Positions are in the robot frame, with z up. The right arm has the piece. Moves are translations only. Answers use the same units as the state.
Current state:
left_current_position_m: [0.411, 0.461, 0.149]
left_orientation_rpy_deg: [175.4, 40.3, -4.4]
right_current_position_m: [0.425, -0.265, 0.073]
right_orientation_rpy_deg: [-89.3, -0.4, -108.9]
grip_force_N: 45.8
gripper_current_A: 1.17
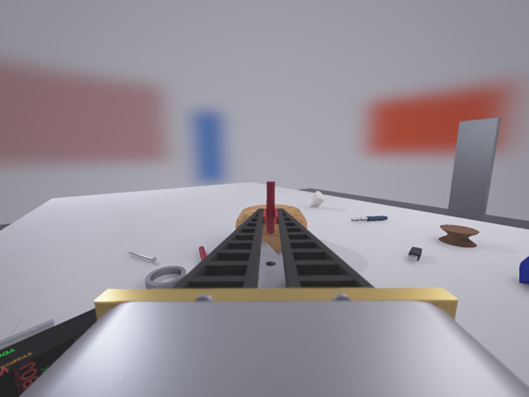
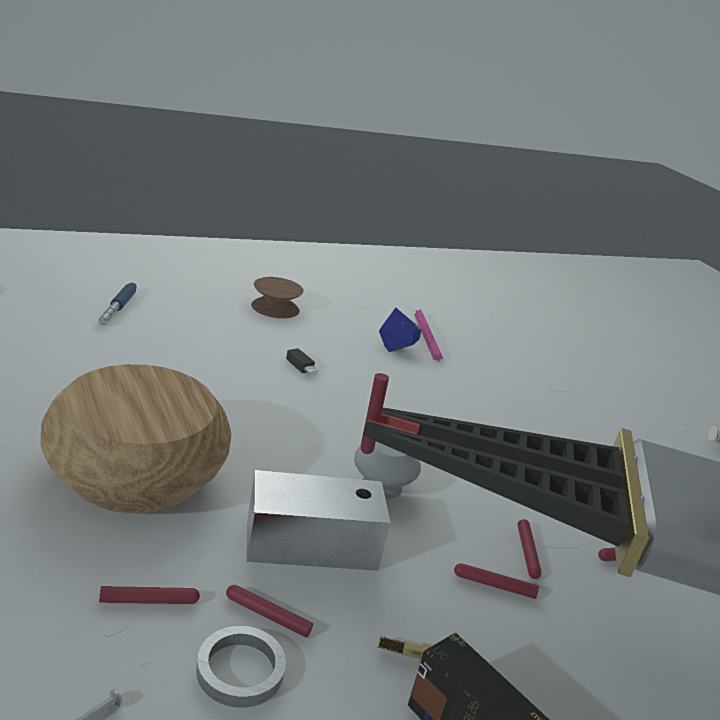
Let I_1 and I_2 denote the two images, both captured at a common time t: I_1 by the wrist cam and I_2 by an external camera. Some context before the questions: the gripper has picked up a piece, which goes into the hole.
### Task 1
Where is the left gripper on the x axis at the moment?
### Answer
0.411 m
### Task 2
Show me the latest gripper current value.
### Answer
1.17 A
